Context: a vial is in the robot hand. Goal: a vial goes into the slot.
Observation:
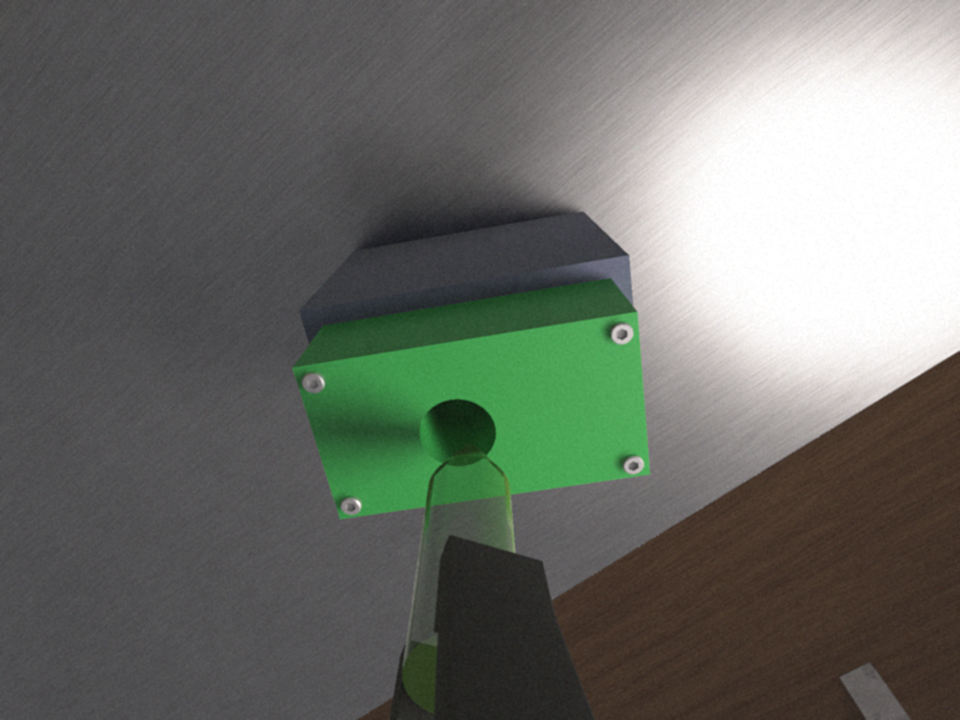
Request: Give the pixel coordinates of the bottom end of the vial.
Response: (470, 452)
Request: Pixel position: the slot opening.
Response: (457, 433)
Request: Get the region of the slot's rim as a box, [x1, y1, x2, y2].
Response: [419, 399, 496, 466]
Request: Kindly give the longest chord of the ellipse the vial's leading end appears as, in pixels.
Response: 18 px
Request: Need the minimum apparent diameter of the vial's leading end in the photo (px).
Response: 16 px
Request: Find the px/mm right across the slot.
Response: 3.1
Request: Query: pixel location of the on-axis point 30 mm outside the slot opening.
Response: (454, 487)
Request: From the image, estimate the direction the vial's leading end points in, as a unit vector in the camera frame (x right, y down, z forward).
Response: [0.00, -0.38, 0.92]
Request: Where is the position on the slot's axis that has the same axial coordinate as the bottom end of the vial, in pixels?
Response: (456, 448)
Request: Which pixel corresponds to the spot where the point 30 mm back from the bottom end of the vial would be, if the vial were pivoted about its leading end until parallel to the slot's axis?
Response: (468, 512)
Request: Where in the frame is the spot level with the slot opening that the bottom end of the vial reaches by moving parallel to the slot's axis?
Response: (470, 437)
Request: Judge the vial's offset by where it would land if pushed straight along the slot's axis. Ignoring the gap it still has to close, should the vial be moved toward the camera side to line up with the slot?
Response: Yes
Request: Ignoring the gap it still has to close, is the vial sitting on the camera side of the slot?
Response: No
